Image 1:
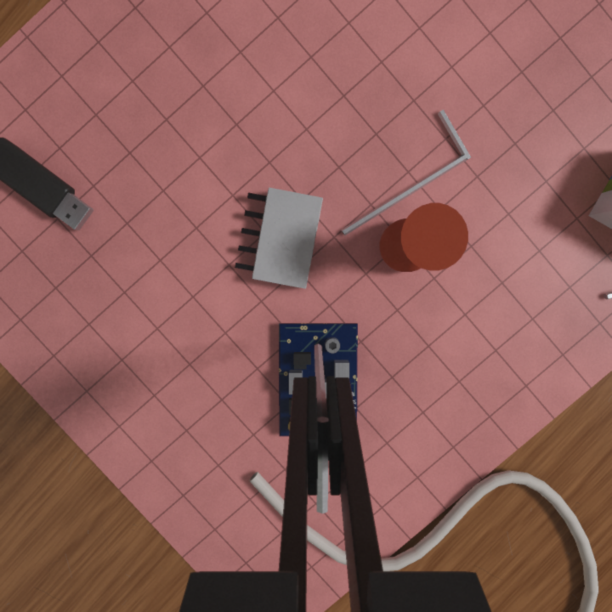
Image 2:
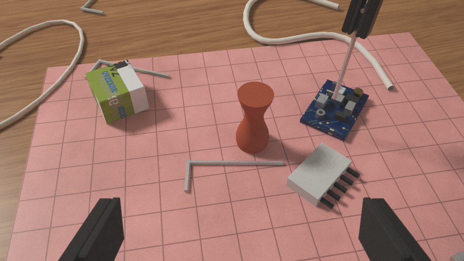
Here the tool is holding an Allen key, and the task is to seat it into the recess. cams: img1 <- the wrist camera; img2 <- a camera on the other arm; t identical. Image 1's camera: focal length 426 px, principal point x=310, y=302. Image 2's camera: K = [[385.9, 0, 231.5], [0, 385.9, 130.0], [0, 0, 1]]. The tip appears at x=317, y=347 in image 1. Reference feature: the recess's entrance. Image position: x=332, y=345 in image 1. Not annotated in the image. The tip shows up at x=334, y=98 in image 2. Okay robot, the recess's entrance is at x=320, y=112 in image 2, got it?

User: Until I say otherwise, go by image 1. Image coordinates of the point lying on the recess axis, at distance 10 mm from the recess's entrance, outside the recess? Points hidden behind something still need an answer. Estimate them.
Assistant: x=334, y=349
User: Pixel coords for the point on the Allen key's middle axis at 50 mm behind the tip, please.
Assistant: x=321, y=398
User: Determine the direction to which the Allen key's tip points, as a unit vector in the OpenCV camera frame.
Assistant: [0.00, -0.19, 0.98]
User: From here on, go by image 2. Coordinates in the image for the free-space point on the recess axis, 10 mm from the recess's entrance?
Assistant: x=323, y=102
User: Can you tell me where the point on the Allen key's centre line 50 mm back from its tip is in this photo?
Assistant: x=355, y=34
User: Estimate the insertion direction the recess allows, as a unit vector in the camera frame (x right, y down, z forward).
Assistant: [-0.01, 0.65, 0.76]
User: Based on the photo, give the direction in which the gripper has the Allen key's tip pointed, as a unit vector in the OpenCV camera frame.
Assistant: [-0.08, 0.72, 0.69]
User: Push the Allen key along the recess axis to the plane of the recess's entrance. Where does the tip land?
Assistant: x=328, y=118
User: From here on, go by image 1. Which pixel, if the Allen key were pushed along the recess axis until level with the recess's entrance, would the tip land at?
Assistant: x=316, y=339
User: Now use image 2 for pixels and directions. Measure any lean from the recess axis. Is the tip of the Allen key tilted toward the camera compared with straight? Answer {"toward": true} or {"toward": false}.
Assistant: {"toward": true}
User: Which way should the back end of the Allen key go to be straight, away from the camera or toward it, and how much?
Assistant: Toward the camera, 7 degrees.
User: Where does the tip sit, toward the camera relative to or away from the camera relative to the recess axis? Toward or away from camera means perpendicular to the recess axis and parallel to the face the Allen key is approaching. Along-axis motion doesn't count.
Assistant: toward
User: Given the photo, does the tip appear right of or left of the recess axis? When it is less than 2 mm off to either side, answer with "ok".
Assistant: right
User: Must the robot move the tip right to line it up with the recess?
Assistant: no
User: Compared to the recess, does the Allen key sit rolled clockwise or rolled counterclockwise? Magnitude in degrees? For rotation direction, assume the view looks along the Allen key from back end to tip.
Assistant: Unclear from this view: probably between 7 degrees clockwise and 27 degrees counterclockwise. I'd look again from closer, or from another side.
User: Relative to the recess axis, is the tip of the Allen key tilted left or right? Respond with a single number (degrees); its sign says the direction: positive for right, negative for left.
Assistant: -2
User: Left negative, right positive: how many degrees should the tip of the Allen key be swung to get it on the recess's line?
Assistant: 2°
